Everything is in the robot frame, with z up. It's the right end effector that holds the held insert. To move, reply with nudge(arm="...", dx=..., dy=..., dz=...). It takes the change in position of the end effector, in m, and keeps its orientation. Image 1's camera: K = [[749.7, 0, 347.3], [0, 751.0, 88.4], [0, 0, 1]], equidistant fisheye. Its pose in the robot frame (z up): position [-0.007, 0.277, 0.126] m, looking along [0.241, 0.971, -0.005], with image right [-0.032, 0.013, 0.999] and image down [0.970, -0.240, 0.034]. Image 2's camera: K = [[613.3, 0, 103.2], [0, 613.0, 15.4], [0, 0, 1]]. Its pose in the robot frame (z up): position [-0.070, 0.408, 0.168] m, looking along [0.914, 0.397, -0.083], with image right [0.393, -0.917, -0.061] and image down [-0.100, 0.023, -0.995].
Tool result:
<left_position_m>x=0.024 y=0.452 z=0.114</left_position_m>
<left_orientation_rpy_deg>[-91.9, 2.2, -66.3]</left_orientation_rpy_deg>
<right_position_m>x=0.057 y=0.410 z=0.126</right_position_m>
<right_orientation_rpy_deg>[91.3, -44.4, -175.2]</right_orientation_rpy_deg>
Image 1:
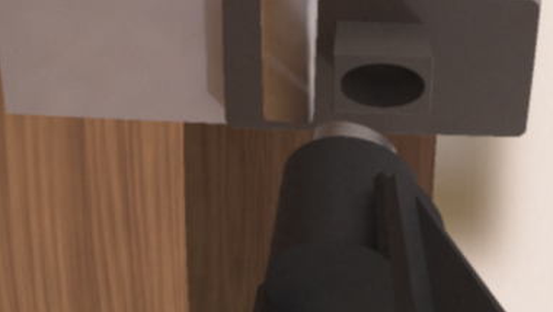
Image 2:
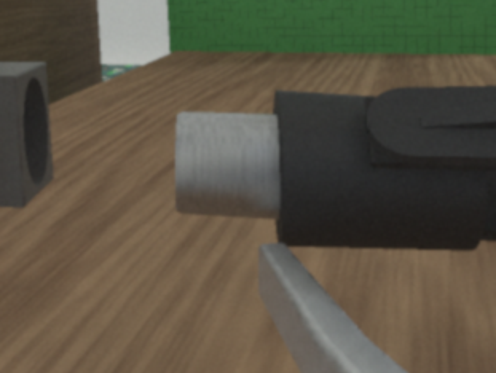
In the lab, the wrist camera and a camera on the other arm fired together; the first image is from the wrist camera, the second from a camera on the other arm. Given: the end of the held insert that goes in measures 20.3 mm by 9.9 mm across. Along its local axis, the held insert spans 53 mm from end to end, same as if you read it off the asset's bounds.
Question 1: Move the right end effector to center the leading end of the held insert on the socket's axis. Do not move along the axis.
nudge(arm="right", dx=-0.004, dy=0.000, dz=0.007)
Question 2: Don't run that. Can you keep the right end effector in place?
nudge(arm="right", dx=0.000, dy=0.000, dz=0.000)
